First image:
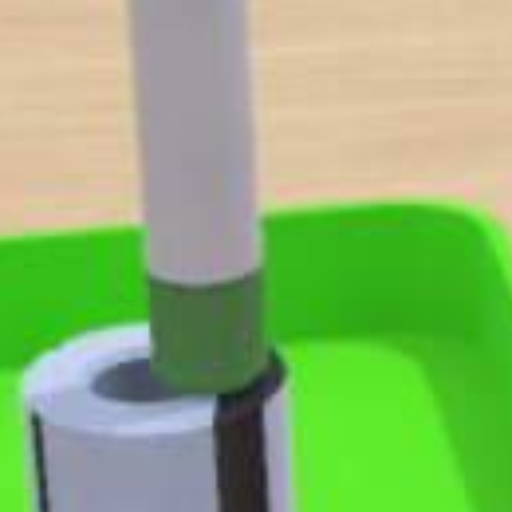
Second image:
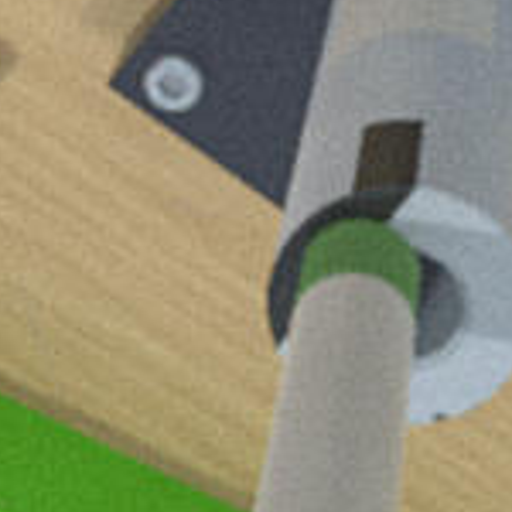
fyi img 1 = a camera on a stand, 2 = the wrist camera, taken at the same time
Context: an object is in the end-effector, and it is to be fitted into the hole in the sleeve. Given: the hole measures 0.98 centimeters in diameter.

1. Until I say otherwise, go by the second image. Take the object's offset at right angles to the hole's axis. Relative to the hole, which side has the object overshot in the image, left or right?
Left
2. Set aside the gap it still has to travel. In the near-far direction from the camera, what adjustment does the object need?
Move it farther from the camera.
